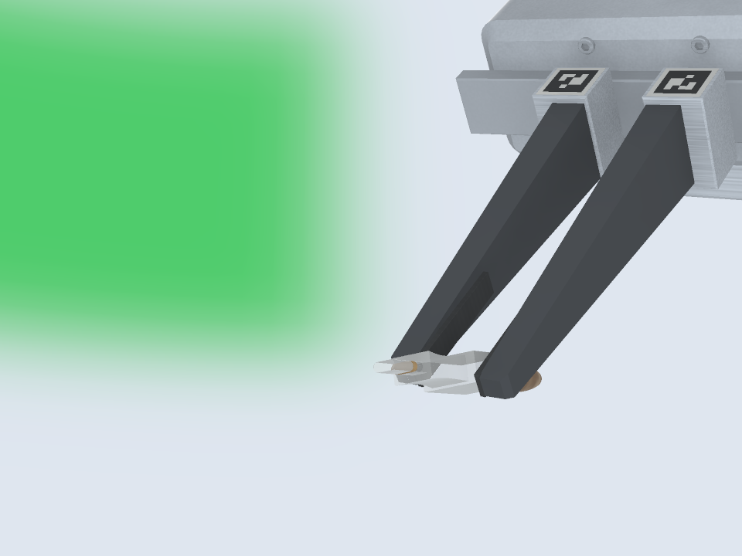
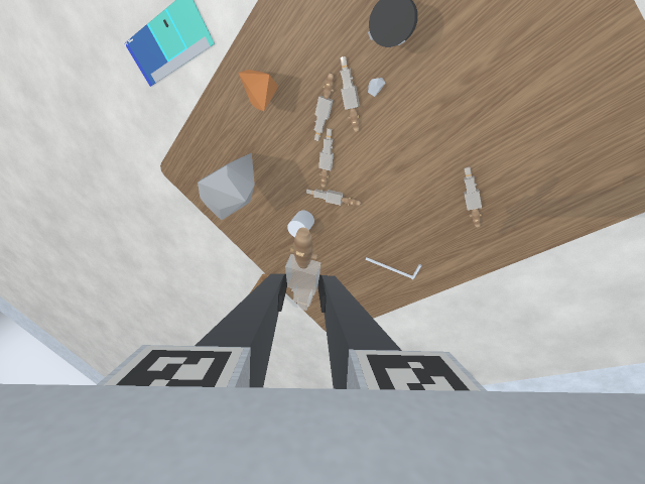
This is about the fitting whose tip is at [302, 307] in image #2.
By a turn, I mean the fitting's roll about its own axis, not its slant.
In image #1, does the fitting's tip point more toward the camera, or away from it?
toward
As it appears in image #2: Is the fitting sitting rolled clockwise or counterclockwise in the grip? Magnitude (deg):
clockwise, 17°
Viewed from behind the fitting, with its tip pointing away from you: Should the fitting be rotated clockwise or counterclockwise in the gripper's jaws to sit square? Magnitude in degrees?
counterclockwise, 17°
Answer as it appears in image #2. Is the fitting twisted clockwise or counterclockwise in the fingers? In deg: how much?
clockwise, 17°
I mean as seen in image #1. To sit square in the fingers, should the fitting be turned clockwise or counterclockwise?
clockwise
